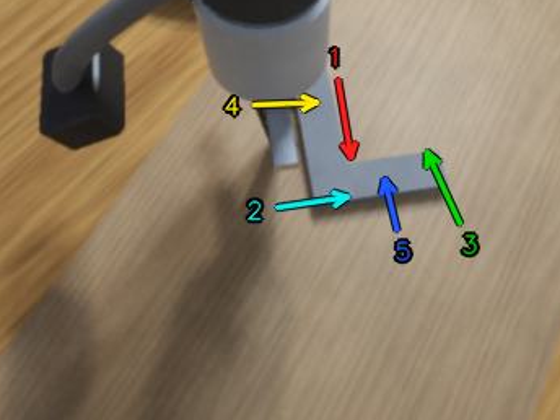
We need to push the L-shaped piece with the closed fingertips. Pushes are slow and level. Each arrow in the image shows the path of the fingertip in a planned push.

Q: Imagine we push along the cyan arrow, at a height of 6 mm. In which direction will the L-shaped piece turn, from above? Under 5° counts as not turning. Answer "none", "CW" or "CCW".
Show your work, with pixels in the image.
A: The push goes from (277, 207) to (347, 197).
In the image, it goes mostly right.
The center of mass is at (348, 150).
The push's line passes below the center of mass.
Pushing right, below the center of mass, turns it counterclockwise.
Answer: CCW
